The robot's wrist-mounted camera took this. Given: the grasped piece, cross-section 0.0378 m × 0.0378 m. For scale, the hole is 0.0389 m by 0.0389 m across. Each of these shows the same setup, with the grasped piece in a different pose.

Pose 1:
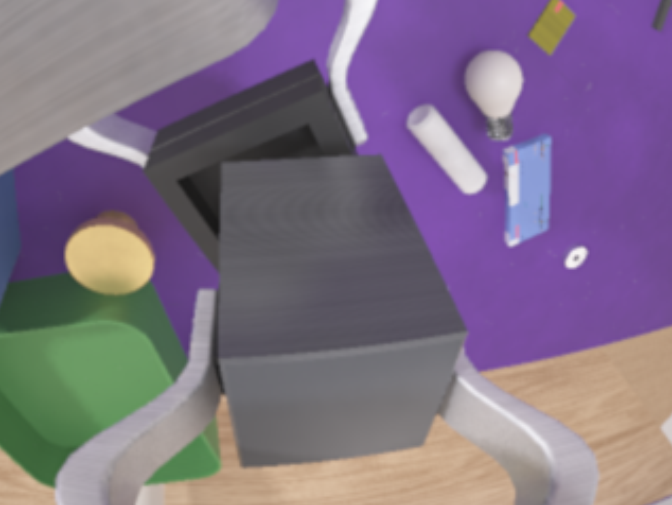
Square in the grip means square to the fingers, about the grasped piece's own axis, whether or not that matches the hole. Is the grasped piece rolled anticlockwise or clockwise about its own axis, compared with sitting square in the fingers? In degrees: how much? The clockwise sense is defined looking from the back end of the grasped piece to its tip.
0°

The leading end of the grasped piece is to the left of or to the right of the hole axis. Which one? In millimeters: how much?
7.6 mm right

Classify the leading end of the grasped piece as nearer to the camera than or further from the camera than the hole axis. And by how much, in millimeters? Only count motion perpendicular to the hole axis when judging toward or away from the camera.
3.2 mm nearer

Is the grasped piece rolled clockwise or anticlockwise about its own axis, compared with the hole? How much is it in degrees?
25° clockwise

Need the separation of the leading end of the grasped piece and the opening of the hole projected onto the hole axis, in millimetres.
10.9

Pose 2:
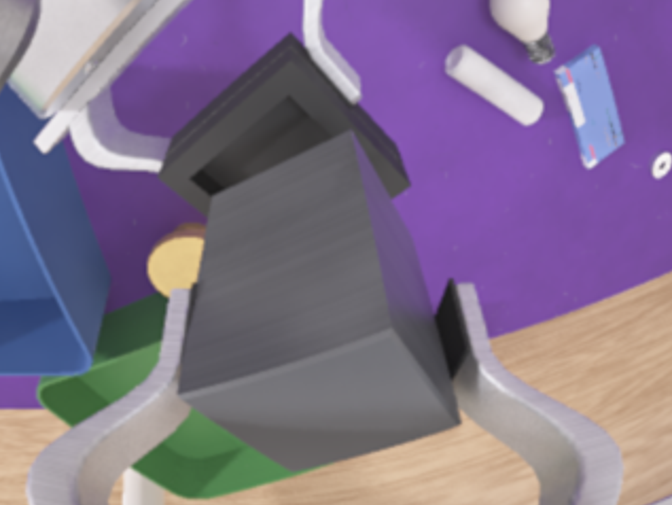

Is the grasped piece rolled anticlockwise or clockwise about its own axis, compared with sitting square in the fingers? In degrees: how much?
30° anticlockwise

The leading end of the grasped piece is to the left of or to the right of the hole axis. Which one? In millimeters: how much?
8.2 mm right

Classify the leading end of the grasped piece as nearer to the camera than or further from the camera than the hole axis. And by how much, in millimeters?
1.2 mm nearer

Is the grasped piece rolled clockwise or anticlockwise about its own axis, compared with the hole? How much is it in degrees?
13° clockwise

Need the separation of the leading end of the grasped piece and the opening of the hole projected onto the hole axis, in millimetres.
17.2

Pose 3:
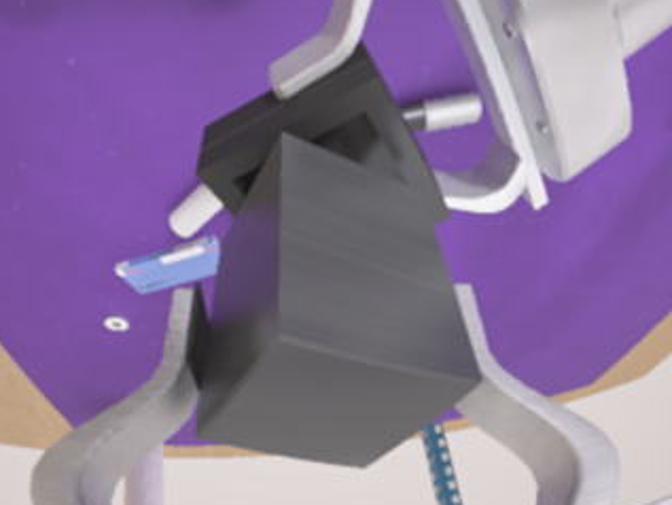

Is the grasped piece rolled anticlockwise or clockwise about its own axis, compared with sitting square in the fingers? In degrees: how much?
26° clockwise

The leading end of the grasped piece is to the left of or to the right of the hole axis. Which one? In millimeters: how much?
4.5 mm left

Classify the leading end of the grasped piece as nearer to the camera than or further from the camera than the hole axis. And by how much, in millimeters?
1.2 mm nearer

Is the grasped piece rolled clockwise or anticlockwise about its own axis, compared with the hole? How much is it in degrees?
33° anticlockwise

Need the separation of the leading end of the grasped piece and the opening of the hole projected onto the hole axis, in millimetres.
7.9

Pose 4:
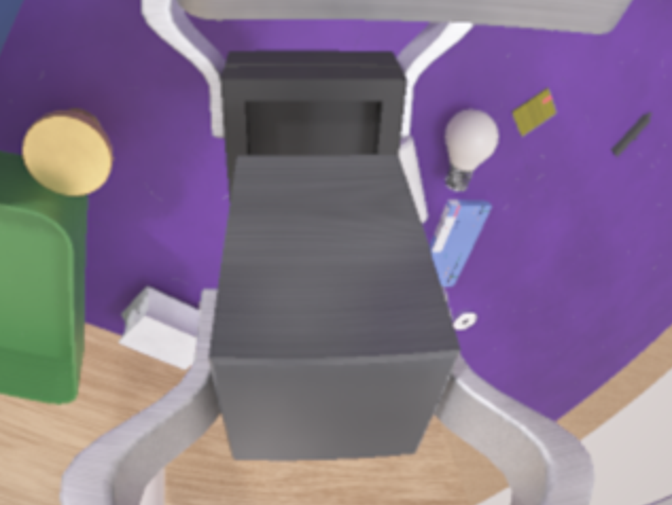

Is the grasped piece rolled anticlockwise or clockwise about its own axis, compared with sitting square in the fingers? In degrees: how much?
0°

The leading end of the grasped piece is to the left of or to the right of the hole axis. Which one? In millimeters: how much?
0.1 mm left

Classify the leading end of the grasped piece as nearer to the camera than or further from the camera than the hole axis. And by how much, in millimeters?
0.0 mm

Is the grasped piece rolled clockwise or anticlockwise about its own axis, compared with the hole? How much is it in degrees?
0°

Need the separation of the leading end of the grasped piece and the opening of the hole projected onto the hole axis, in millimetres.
26.9

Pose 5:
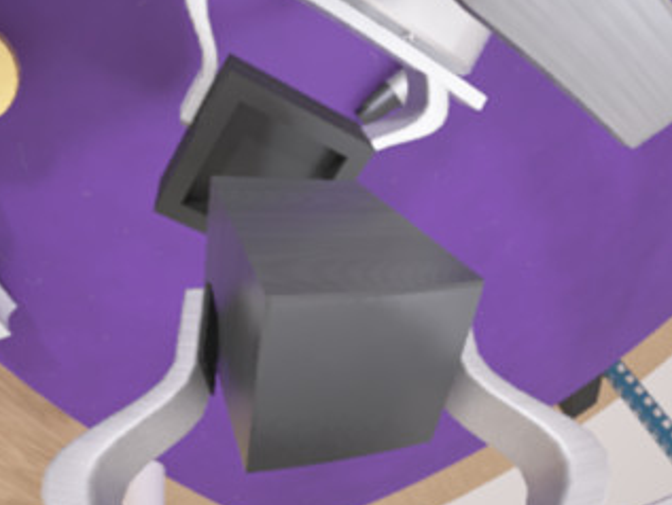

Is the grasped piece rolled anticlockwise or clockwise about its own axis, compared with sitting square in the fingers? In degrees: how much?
7° clockwise

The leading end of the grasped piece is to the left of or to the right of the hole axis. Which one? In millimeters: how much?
0.4 mm right

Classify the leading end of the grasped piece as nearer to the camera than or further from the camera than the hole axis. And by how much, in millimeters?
3.1 mm further

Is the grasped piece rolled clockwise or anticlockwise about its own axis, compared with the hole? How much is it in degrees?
22° anticlockwise

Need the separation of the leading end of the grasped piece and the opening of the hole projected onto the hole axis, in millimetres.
31.5

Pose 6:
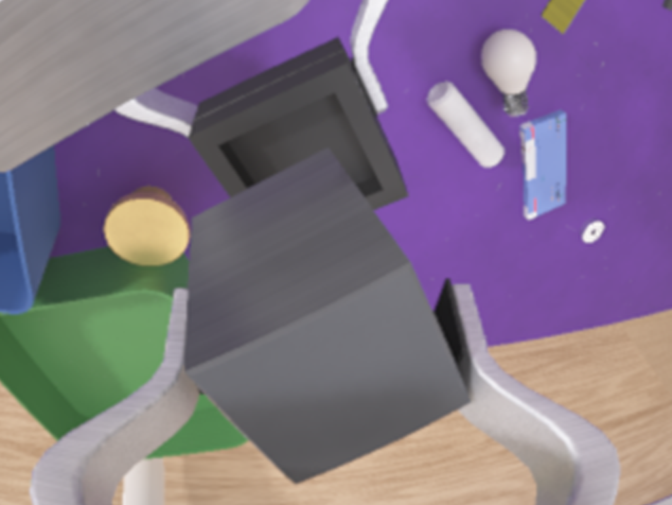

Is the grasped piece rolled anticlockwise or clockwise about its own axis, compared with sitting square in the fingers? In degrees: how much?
26° anticlockwise

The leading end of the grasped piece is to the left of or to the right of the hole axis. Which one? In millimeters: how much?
3.8 mm left

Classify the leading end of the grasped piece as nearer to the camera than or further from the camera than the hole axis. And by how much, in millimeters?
1.0 mm further

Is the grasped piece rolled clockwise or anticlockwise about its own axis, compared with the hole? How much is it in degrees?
2° clockwise

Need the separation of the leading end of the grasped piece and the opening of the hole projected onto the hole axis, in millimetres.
31.5

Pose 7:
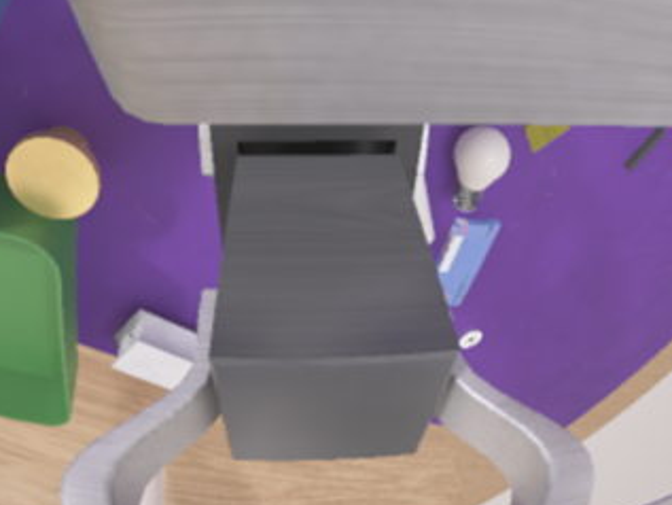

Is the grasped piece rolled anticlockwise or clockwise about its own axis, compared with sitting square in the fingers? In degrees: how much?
0°

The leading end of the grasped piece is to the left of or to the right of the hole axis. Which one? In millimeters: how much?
0.0 mm

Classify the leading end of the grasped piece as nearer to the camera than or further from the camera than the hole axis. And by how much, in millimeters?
0.0 mm

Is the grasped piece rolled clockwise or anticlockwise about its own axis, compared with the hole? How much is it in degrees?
0°

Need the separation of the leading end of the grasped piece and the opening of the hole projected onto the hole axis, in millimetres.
5.2

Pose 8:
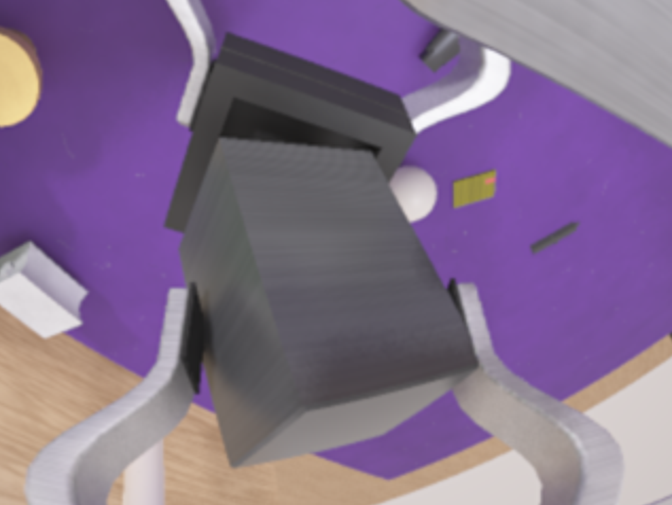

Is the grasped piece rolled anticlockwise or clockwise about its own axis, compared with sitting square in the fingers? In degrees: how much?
23° clockwise

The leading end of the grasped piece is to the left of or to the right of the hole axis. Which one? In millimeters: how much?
2.7 mm left

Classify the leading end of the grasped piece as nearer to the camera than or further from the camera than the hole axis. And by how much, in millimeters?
1.5 mm nearer

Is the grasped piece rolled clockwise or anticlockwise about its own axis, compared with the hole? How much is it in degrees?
1° anticlockwise

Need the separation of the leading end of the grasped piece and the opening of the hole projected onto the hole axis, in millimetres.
8.7
